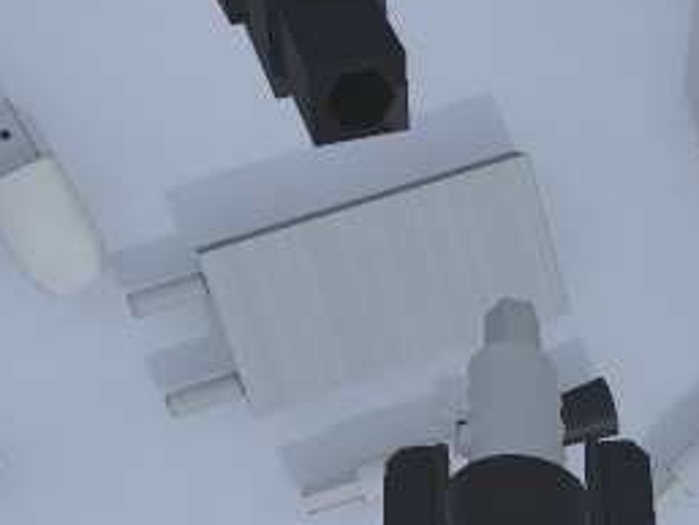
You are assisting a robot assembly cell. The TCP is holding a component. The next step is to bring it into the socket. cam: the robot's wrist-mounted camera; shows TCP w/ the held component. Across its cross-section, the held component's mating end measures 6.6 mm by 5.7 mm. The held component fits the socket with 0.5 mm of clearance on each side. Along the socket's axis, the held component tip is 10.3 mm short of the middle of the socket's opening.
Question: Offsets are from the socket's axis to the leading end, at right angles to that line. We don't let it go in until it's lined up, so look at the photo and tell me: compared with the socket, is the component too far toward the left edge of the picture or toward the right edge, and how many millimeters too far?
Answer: Toward the right edge, 3.6 mm

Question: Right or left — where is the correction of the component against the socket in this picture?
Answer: Left

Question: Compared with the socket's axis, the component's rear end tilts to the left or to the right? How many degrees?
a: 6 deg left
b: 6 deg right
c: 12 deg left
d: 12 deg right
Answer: c

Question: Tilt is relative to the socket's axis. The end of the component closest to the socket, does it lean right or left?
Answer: It leans right.

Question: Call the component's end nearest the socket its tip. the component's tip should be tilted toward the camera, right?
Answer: yes

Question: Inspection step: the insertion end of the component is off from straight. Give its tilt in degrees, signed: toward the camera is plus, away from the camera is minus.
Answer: -19°

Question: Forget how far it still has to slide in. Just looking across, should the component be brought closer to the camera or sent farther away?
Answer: closer

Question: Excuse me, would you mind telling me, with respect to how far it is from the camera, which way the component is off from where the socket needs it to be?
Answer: Too far from the camera

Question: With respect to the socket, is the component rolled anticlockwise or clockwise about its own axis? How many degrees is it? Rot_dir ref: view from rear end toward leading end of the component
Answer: 15 deg clockwise

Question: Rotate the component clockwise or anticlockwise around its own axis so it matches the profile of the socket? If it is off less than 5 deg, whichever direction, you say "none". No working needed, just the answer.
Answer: Anticlockwise

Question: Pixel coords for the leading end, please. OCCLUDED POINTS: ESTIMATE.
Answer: (512, 320)

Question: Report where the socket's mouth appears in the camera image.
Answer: (360, 101)

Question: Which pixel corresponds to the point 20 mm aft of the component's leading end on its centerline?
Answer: (515, 411)

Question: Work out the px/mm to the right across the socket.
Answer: 9.6

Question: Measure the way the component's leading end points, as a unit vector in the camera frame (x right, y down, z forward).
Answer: [-0.02, -0.55, 0.84]

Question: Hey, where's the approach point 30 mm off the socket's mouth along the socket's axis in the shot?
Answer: (446, 272)

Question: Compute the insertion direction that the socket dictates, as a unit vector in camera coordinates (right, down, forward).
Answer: [-0.33, -0.68, 0.65]

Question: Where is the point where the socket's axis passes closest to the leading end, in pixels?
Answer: (387, 155)

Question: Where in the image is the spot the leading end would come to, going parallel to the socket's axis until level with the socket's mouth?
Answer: (483, 266)

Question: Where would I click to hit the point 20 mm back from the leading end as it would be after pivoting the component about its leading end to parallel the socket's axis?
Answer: (574, 437)
